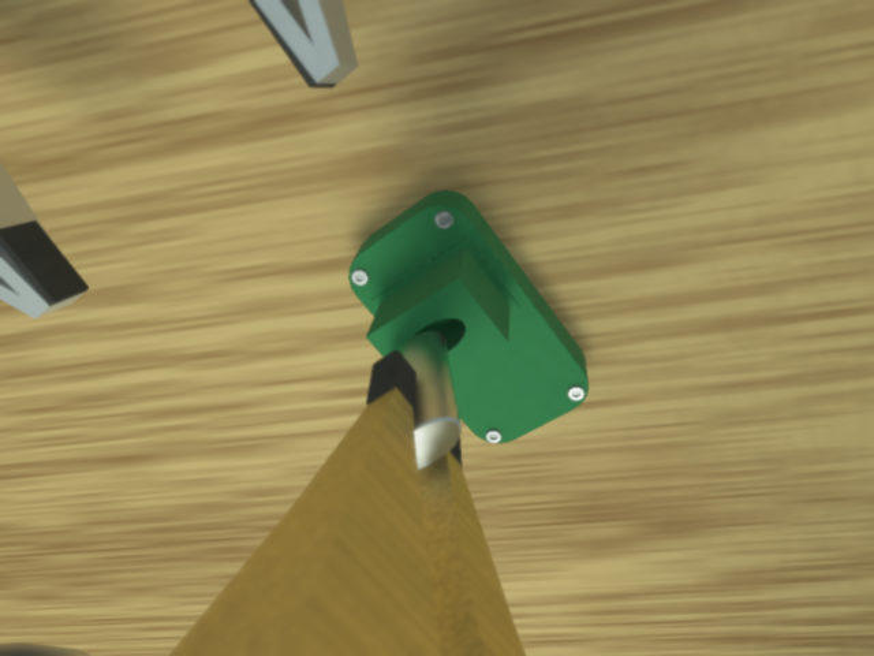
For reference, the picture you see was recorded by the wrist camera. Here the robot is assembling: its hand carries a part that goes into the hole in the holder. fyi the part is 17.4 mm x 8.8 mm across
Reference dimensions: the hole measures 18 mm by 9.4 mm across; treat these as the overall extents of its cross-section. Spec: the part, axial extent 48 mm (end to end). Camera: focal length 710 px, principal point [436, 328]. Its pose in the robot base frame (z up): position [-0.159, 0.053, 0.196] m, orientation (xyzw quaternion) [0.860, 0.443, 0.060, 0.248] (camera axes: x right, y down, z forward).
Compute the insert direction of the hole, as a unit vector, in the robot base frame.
[0.00, 0.00, -1.00]

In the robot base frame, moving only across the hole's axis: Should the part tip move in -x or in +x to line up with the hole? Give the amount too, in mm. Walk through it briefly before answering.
Move right ≈ 4.2 mm, along [0.77, 0.64, 0.00]
Move away from the camera ≈ -3.1 mm, along [0.64, -0.77, 0.00]
x: 4.2 × 0.77 + -3.1 × 0.64 = 1.3 mm
=> +x, 1.3 mm

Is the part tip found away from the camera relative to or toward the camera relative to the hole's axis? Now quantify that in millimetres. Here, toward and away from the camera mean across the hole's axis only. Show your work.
Tip at [416, 353], hole at [436, 339]
Gap along the axis ≈ 3.9 mm
Pushed straight in, it lands at [418, 345]
Its miss has a component of 10.0 px away from the camera
Scale that way ≈ 3.26 px/mm
Offset = 10.0 / 3.26 = 3.1 mm
=> Away, 3.1 mm

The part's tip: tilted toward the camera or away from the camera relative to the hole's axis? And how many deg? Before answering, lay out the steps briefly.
Tip at [416, 353]
30 mm back along its center line: [420, 405]
If it were straight, that would be at [396, 421]
The difference has a component of 19.6 px toward the camera
At about 3.65 px/mm, that's 19.6 / 3.65 = 5.4 mm
Its back end leans asin(5.4 / 30) = 10° that way, so its tip points away from the camera
=> Away, 10°

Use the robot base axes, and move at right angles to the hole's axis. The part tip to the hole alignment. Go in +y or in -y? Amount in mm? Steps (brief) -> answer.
Move right ≈ 4.2 mm, along [0.77, 0.64, 0.00]
Move away from the camera ≈ -3.1 mm, along [0.64, -0.77, 0.00]
y: 4.2 × 0.64 + -3.1 × -0.77 = 5.1 mm
=> +y, 5.1 mm

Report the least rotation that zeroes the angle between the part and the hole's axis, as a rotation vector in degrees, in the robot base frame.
[13, 1, 0]

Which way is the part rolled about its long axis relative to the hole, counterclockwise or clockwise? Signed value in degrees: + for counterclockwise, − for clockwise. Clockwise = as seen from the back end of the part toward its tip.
-1
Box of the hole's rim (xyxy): [407, 318, 465, 360]
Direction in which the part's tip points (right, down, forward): [-0.06, -0.35, 0.93]
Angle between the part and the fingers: 4°
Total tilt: 13°
